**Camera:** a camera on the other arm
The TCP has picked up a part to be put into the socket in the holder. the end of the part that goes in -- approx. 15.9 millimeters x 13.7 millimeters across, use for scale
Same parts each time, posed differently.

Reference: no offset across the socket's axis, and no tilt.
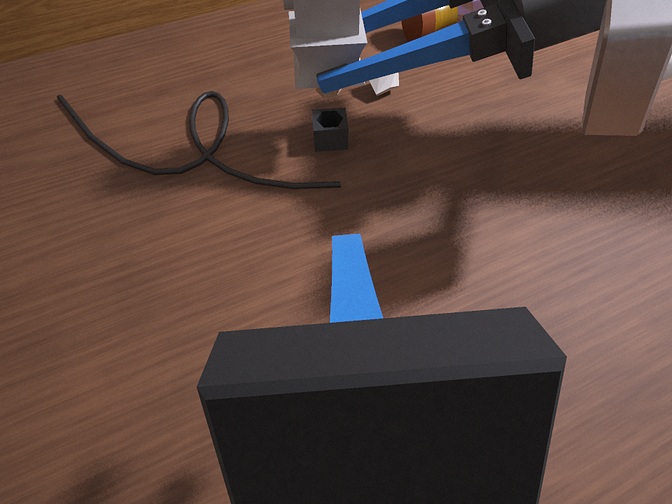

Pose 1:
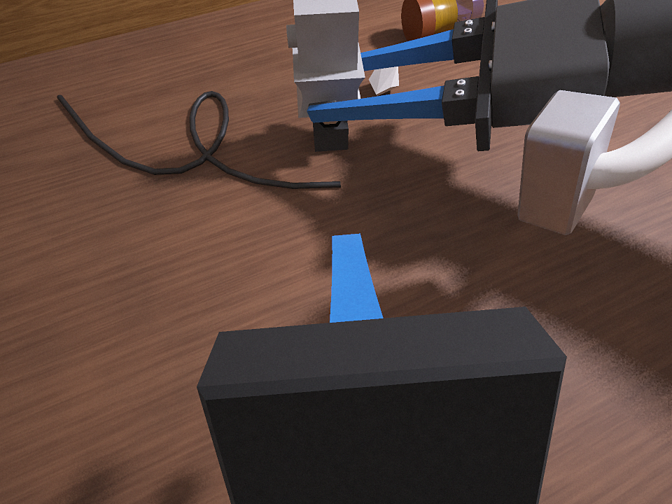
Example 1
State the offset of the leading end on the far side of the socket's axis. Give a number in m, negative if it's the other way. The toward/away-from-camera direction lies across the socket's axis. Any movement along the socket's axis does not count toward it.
0.0000
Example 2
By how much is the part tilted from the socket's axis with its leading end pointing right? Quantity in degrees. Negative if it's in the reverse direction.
0
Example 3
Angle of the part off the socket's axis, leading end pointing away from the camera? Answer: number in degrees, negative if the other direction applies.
0
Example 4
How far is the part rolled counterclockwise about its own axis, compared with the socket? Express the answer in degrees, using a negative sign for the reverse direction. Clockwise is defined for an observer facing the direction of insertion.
0
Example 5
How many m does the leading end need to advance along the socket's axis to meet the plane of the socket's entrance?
0.0015 m

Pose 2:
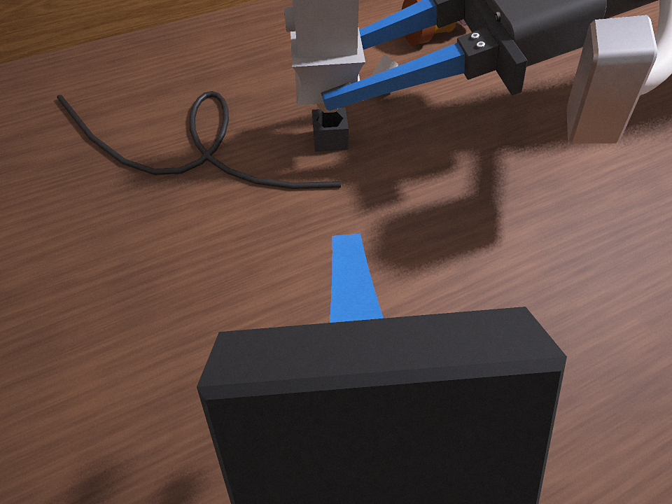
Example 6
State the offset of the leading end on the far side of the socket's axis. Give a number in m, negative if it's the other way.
0.0008
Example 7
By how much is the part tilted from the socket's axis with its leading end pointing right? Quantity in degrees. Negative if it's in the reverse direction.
0
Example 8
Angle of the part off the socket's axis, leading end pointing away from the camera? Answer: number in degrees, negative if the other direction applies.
0
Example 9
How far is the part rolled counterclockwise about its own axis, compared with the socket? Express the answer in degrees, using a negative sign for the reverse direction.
0
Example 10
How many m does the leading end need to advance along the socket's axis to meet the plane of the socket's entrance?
0.0102 m

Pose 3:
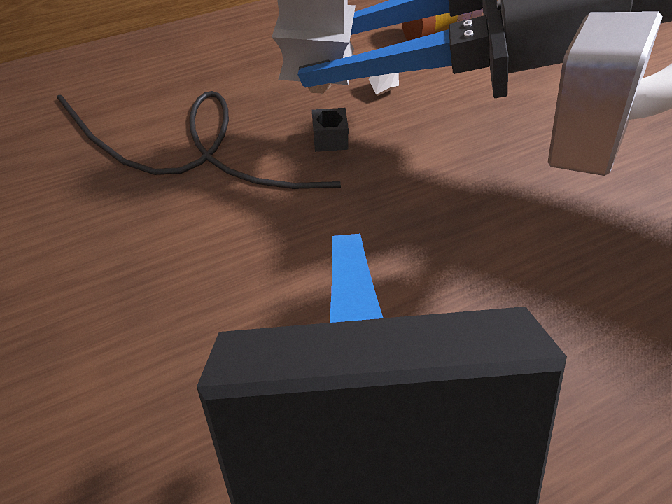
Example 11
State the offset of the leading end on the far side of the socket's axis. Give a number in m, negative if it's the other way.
-0.0001
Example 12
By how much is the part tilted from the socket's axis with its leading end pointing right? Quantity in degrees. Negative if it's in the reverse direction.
0
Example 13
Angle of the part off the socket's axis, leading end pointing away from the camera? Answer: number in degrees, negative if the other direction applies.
1
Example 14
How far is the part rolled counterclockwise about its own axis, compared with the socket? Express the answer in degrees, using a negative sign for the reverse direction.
-11
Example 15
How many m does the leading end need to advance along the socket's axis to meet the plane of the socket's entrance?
0.0259 m

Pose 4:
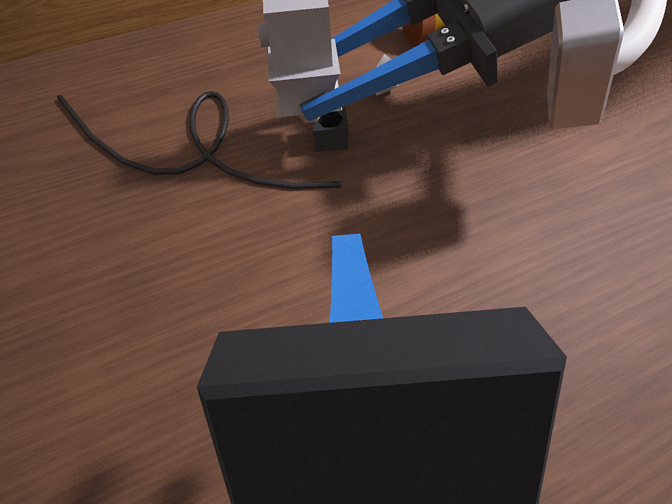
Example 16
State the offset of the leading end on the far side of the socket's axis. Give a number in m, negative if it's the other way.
-0.0004
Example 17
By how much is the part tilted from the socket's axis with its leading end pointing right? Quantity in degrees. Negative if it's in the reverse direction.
2
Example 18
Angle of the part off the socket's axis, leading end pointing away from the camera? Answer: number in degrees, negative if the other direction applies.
0
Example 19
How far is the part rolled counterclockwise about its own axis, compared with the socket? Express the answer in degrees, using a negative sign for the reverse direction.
1
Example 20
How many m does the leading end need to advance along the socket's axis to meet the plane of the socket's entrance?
0.0039 m

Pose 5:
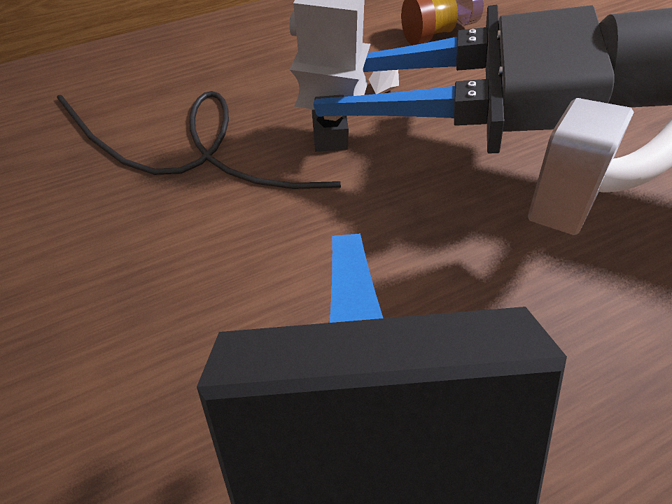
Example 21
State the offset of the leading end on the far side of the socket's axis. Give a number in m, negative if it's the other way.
0.0000
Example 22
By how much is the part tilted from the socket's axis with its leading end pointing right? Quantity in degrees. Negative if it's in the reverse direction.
0
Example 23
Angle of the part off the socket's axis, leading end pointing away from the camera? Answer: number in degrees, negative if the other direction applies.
0
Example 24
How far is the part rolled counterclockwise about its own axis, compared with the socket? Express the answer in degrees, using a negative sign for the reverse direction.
-18
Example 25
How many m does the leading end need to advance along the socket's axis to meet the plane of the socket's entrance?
0.0046 m

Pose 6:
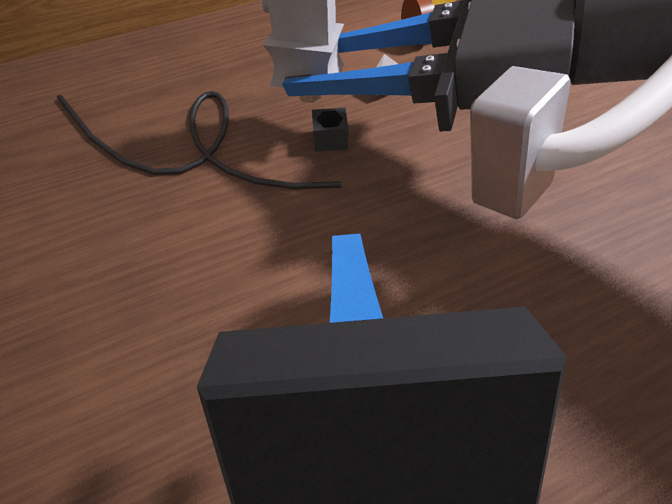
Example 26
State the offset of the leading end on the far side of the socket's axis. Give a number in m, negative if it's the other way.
0.0108
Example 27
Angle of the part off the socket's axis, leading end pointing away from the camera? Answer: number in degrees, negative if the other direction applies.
-5
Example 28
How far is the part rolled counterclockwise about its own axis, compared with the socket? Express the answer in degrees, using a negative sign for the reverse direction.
-17
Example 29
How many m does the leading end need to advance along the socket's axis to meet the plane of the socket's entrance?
0.0100 m

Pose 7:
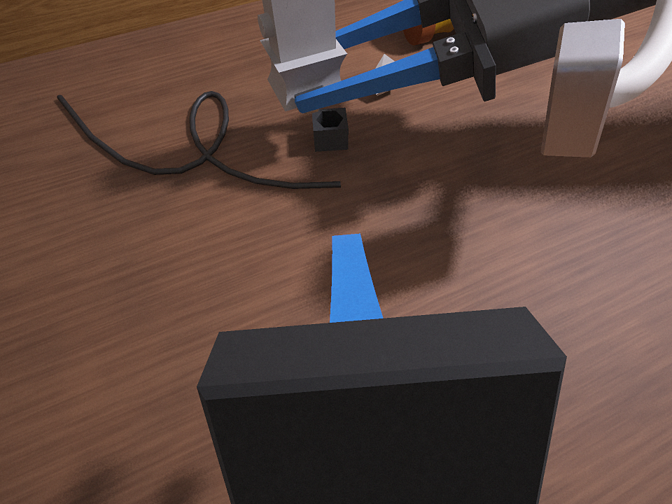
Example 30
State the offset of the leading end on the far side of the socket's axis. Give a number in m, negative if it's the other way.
-0.0001
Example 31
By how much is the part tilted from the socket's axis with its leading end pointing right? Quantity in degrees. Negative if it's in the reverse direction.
1
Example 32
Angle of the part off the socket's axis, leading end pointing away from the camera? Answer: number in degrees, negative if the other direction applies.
-1
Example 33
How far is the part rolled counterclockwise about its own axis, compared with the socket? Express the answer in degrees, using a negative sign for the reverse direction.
19
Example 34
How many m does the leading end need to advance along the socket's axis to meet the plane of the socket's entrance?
0.0106 m
